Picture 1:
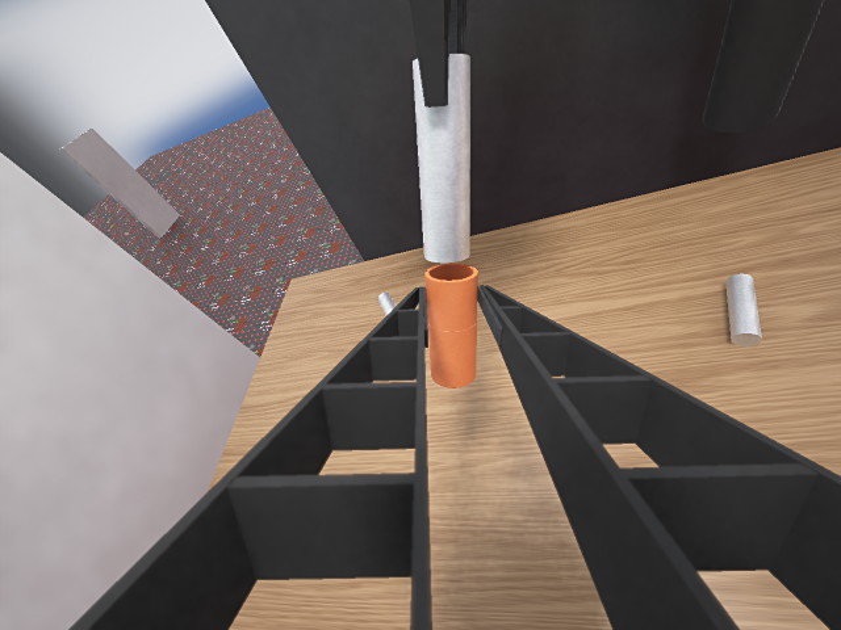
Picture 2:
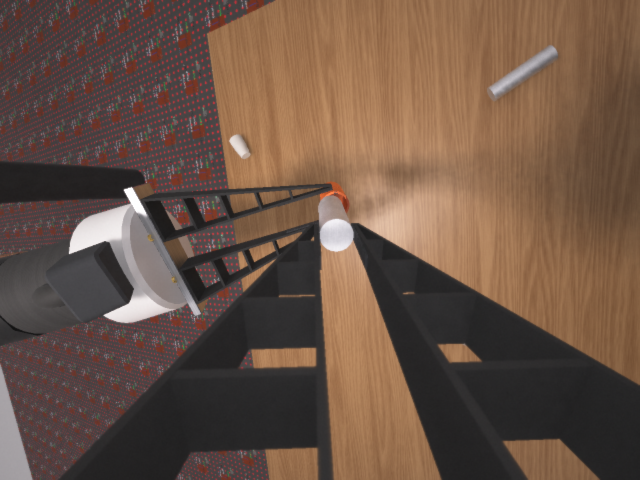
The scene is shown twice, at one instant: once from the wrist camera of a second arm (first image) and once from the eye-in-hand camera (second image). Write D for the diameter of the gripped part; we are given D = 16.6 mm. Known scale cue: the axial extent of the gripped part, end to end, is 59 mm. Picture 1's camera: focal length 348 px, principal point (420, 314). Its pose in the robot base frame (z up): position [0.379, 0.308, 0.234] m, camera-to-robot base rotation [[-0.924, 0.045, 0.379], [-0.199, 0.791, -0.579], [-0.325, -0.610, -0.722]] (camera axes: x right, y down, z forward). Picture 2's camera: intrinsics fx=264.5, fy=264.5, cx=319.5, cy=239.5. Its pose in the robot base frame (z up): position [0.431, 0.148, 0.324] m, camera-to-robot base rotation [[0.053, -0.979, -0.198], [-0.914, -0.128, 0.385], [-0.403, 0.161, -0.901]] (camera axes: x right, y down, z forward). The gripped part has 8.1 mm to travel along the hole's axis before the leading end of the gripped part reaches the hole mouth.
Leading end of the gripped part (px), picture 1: (446, 255)
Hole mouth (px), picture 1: (451, 272)
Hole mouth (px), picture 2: (335, 205)
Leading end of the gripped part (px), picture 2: (330, 207)
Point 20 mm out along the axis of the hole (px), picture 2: (337, 212)
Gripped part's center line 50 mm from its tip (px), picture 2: (335, 230)
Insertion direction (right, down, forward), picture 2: [-0.02, -0.35, 0.94]
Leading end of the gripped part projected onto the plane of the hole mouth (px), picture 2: (329, 204)
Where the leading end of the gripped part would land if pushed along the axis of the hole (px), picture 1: (447, 276)
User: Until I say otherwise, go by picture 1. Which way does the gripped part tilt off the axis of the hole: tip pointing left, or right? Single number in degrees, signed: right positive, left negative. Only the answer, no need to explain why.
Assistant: 0
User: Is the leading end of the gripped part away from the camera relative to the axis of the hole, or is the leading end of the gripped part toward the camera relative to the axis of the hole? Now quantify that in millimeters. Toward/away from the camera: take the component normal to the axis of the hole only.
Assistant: Toward, 3.8 mm
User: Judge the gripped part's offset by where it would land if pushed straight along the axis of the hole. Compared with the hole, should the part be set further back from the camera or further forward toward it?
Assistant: Further back
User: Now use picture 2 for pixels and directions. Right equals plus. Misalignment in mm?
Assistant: -4.0 mm
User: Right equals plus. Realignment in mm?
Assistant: 4.0 mm
